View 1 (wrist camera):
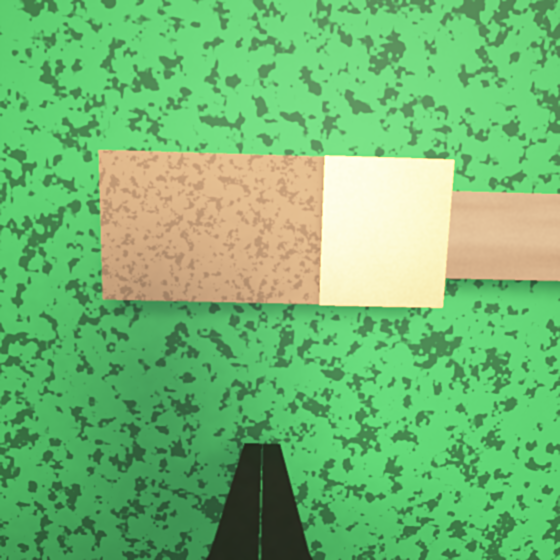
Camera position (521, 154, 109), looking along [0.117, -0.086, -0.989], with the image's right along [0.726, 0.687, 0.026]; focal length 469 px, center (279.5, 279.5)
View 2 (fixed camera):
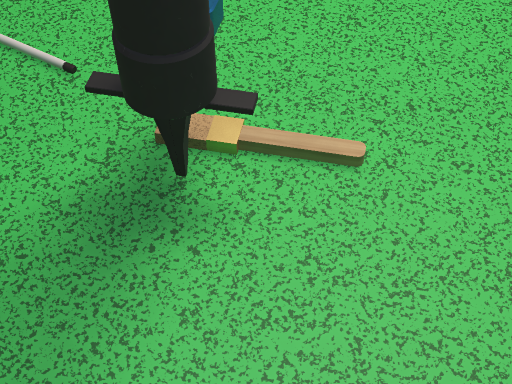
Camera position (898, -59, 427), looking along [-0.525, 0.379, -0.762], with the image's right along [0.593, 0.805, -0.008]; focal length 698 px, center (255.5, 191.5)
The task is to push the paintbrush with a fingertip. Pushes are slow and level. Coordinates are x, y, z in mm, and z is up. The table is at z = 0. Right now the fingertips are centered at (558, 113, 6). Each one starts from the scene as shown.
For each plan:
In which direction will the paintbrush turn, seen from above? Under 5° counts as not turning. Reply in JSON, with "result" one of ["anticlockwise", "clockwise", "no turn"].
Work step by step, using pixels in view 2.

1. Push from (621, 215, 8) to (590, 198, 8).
Center of mass: (248, 138)
Path: (330, 163) to (290, 150)
Looking along the push, its line passes 1 mm left of the center of mass.
That leaves almost no lever to turn it.
Answer: {"result": "no turn"}

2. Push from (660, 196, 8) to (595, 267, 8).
Center of mass: (248, 138)
Path: (342, 204) to (356, 119)
Looking along the push, its line passes 87 mm right of the center of mass.
Pushing on the right turns it counterclockwise.
Answer: {"result": "anticlockwise"}

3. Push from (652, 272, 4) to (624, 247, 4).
Center of mass: (248, 138)
Path: (406, 158) to (361, 152)
Looking along the push, its line passes 4 mm right of the center of mass.
That leaves almost no lever to turn it.
Answer: {"result": "no turn"}

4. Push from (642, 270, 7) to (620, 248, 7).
Center of mass: (248, 138)
Path: (397, 149) to (359, 146)
Looking along the push, its line passes 2 mm right of the center of mass.
That leaves almost no lever to turn it.
Answer: {"result": "no turn"}

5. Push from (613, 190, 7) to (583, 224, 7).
Center of mass: (248, 138)
Path: (299, 172) to (308, 133)
Looking along the push, its line passes 49 mm right of the center of mass.
Pushing on the right turns it counterclockwise.
Answer: {"result": "anticlockwise"}

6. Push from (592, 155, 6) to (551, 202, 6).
Center of mass: (248, 138)
Path: (249, 177) to (264, 124)
Looking along the push, its line passes 10 mm right of the center of mass.
Pushing on the right turns it counterclockwise.
Answer: {"result": "anticlockwise"}

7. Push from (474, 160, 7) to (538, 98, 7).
Center of mass: (248, 138)
Path: (176, 95) to (153, 168)
Looking along the push, its line passes 72 mm right of the center of mass.
Pushing on the right turns it counterclockwise.
Answer: {"result": "anticlockwise"}

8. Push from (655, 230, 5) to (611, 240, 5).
Center of mass: (248, 138)
Path: (371, 182) to (344, 145)
Looking along the push, its line passes 71 mm right of the center of mass.
Pushing on the right turns it counterclockwise.
Answer: {"result": "anticlockwise"}
